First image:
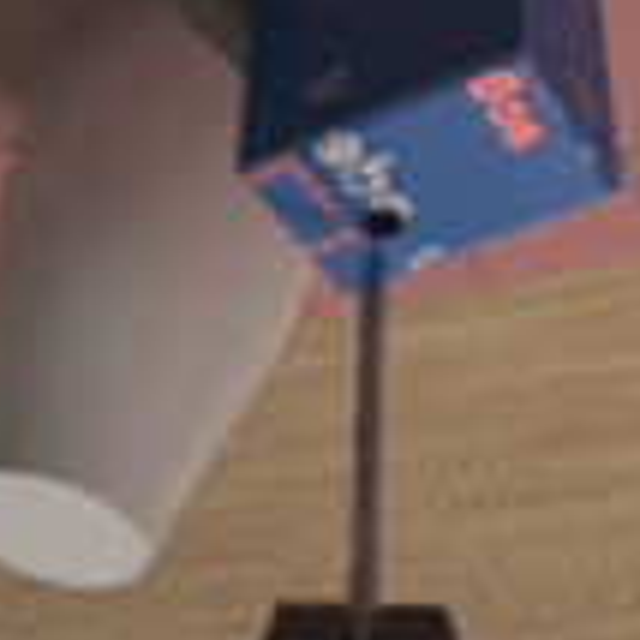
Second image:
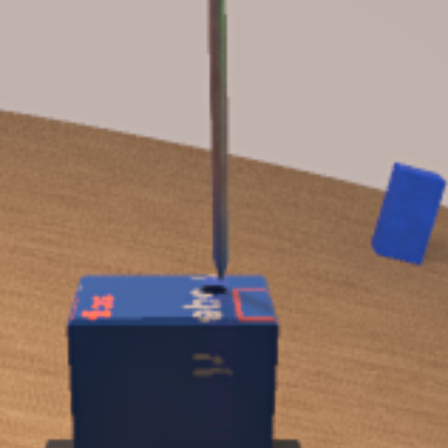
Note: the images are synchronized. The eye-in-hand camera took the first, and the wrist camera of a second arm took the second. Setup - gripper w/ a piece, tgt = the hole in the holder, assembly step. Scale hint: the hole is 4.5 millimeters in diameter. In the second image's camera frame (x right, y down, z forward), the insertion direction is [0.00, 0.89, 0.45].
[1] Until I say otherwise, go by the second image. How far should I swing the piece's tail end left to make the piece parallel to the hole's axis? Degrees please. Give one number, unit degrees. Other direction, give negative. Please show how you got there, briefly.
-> Tip at [221, 281]
30 mm back along its center line: [218, 92]
If it were straight, that would be at [224, 90]
The difference has a component of 6.1 px left
At about 6.83 px/mm, that's 6.1 / 6.83 = 0.9 mm
Its tail end leans asin(0.9 / 30) = 2° that way, so its tip points right
Final answer: -2

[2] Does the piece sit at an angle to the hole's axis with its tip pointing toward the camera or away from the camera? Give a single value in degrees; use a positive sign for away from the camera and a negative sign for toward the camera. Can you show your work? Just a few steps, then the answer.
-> If it were straight, the piece would be seen about 70° from end-on
It's seen about 67° from end-on
Its tail end leans 70 - 67 = 3° toward the camera, so its tip points away from the camera
Final answer: 3

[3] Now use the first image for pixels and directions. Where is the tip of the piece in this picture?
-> [374, 240]

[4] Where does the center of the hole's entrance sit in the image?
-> [382, 223]

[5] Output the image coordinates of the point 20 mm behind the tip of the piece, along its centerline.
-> [369, 386]

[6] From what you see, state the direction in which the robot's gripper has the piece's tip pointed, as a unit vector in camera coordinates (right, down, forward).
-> [0.02, -0.76, 0.66]

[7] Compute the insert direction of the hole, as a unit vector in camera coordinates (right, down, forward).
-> [0.02, -0.80, 0.60]

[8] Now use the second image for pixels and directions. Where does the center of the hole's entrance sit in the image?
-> [213, 289]

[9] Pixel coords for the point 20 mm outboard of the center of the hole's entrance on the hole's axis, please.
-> [215, 164]

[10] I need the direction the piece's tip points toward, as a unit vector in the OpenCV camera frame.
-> [0.03, 0.86, 0.51]

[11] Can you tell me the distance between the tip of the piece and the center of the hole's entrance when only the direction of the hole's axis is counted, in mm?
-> 1.2 mm

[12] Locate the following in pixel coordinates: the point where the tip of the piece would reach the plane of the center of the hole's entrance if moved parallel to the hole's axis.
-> [221, 288]

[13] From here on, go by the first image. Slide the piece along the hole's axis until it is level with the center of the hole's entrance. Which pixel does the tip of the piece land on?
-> [375, 231]
